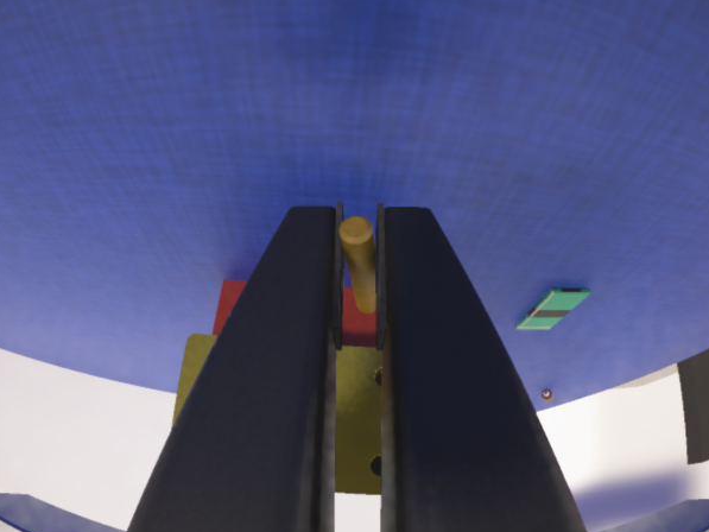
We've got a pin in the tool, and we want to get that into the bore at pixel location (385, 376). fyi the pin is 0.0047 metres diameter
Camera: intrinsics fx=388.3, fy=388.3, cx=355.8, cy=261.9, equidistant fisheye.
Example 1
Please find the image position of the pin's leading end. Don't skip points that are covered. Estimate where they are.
[368, 303]
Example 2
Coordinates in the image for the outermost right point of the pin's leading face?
[376, 303]
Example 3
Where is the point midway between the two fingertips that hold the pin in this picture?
[359, 221]
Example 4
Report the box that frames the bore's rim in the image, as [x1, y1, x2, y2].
[374, 367, 395, 386]
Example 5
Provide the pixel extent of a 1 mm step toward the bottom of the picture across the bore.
3.4
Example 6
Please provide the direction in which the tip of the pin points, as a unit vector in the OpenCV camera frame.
[0.09, 0.45, 0.89]
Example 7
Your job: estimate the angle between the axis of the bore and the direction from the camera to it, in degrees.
12
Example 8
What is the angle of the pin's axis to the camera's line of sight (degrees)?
21
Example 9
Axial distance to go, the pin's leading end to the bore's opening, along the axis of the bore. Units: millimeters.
Unclear when looking along the axis: about 29 to 41 mm. A side view would help.
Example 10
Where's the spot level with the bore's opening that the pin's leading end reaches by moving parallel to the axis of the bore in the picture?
[365, 350]
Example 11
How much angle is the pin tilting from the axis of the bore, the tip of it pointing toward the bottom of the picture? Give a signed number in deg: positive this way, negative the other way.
-1
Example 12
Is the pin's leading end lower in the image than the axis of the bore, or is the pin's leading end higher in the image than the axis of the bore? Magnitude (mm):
7.8 mm higher
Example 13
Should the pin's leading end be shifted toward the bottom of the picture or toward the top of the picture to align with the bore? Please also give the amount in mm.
7.8 mm down
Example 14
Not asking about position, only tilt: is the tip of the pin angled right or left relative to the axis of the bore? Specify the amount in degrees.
5° right
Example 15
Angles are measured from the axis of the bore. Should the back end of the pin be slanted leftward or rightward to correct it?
It should be slanted rightward.
